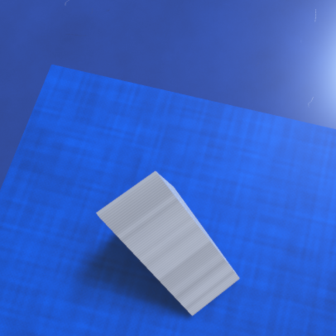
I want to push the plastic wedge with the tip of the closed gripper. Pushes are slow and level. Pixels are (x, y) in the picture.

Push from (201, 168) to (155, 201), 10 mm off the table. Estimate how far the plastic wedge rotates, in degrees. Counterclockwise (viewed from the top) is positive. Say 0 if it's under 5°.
26
